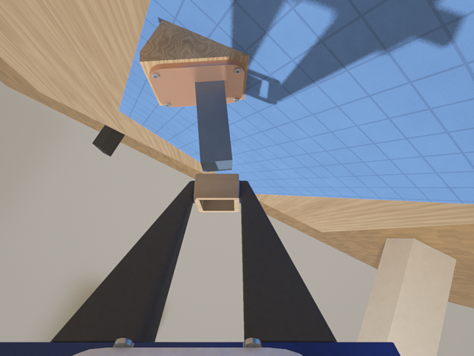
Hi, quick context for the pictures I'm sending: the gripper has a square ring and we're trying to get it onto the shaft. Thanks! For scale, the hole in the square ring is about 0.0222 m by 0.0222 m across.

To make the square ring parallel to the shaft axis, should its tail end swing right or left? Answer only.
right
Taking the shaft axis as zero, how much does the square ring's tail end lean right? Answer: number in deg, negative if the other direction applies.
-6
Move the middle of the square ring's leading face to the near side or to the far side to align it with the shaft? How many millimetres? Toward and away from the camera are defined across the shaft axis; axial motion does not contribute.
Can't tell exactly from this view: probably between 4.0 mm to the near side and 6.0 mm to the far side. I'd look again from closer, or from another side.
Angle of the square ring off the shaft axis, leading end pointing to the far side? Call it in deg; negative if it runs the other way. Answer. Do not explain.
+10
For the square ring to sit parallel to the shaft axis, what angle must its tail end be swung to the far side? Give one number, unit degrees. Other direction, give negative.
+10
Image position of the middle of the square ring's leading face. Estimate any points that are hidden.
[218, 182]
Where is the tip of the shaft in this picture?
[217, 166]
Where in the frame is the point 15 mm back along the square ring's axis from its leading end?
[217, 202]
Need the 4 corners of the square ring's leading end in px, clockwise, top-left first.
[195, 173], [239, 173], [238, 190], [200, 190]
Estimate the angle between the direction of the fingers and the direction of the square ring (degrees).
38°
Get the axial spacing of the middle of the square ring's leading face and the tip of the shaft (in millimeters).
12.1 mm
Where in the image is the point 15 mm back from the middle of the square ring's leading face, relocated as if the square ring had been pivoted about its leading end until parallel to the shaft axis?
[220, 203]
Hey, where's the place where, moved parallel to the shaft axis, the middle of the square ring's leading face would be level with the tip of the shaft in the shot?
[217, 166]
